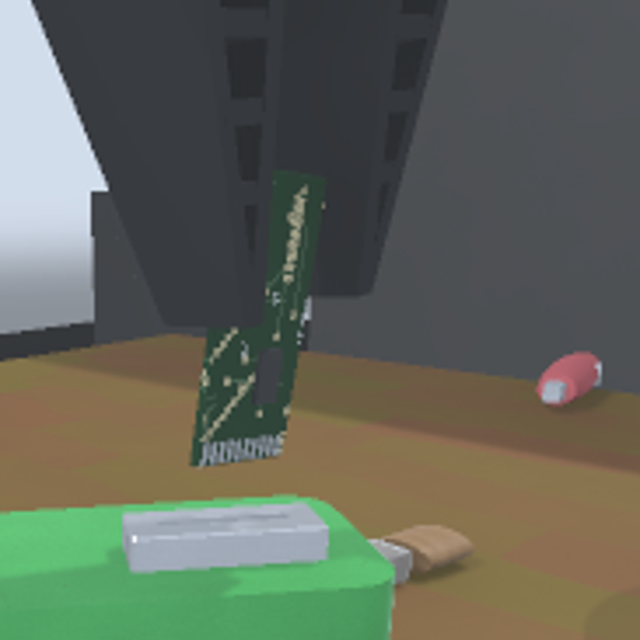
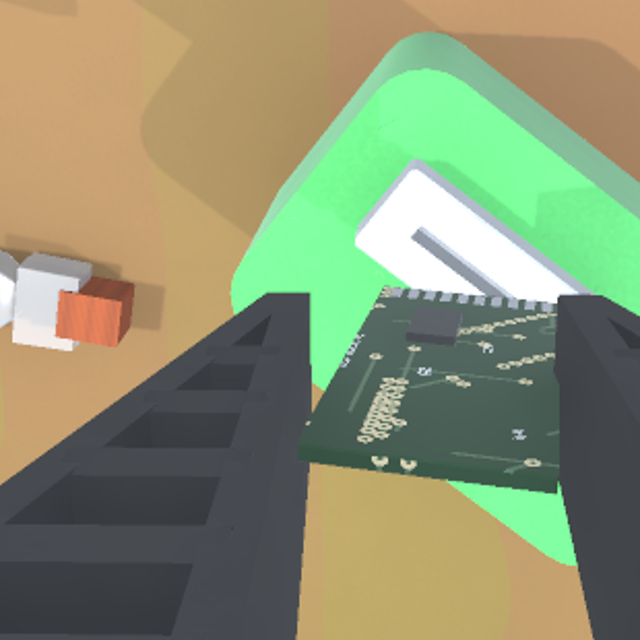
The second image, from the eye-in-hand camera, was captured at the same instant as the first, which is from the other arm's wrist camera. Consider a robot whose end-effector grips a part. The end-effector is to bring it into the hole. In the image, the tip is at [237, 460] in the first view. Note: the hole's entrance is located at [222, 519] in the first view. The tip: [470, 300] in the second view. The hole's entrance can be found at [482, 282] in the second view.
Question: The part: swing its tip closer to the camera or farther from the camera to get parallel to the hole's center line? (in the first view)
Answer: farther
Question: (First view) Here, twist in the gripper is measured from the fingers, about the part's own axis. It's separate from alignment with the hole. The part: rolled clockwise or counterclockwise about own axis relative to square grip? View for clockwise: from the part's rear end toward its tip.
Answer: clockwise
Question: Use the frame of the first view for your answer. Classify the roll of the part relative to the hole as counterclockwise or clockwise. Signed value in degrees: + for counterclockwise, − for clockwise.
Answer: 35
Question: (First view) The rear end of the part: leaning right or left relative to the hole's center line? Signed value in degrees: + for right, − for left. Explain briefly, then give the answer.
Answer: Tip at [237, 460]
30 mm back along its center line: [264, 278]
If it were straight, that would be at [240, 278]
The difference has a component of 24.7 px right
At about 6.42 px/mm, that's 24.7 / 6.42 = 3.8 mm
Its rear end leans asin(3.8 / 30) = 7° that way, so its tip points left
Final answer: 7
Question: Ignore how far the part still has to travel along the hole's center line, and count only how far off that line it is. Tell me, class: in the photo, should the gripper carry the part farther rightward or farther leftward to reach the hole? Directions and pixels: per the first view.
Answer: It should carry it farther leftward.
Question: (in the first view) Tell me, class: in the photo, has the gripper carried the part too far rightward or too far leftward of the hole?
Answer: It has carried it too far rightward.
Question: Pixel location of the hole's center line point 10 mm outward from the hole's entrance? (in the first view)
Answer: [223, 463]
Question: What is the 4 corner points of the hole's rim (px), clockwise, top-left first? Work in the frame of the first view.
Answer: [157, 521], [284, 513], [288, 517], [159, 525]
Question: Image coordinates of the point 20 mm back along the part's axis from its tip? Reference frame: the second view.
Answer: [455, 356]
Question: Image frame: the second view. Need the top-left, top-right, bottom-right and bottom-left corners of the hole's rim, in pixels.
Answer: [421, 225], [553, 325], [542, 338], [410, 238]
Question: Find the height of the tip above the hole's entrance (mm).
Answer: 10.4
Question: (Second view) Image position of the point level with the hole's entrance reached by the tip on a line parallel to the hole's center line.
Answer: [469, 270]
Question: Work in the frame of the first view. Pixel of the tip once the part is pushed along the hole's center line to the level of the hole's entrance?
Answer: [236, 519]
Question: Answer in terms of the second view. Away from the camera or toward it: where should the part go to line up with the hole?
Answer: Away from it
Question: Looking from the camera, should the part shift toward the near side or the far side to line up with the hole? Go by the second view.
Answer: Far side
